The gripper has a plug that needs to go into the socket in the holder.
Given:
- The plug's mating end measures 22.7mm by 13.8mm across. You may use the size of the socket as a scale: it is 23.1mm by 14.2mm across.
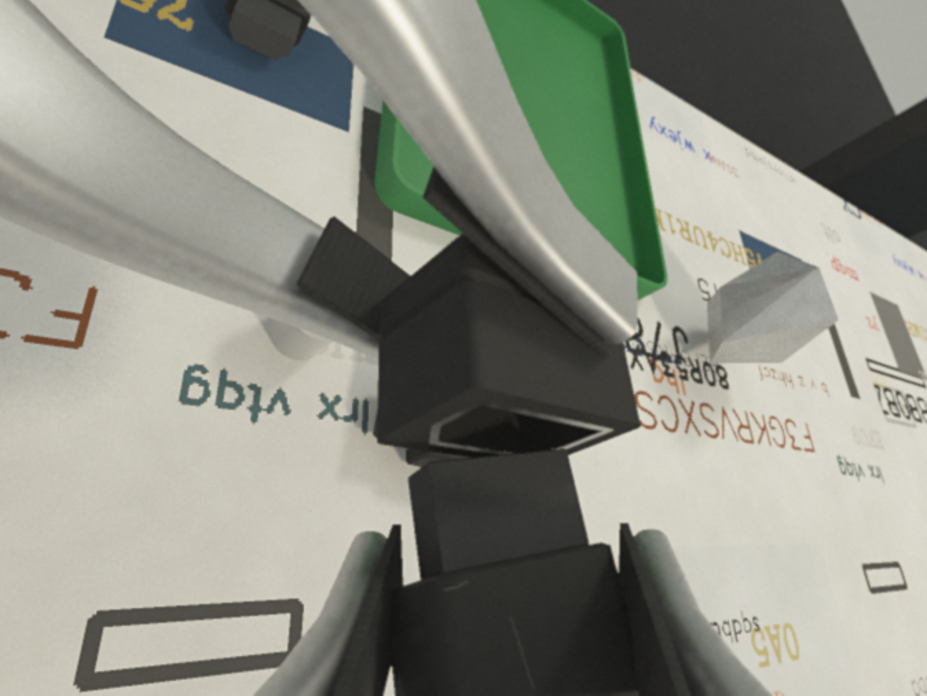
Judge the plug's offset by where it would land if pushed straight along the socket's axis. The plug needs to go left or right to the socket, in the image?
Right
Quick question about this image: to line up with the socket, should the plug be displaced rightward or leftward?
It should be displaced rightward.
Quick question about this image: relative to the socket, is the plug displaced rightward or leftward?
It's displaced leftward.
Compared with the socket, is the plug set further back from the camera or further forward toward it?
Further back
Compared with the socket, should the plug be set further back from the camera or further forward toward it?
Further forward
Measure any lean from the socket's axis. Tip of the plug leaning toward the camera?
Yes
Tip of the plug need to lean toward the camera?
No
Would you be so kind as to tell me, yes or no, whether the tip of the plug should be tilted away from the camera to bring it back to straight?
Yes
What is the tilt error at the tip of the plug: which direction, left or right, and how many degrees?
Left, 6°
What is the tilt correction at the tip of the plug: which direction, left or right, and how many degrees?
Right, 6°
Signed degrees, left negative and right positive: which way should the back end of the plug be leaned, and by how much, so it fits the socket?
-6°
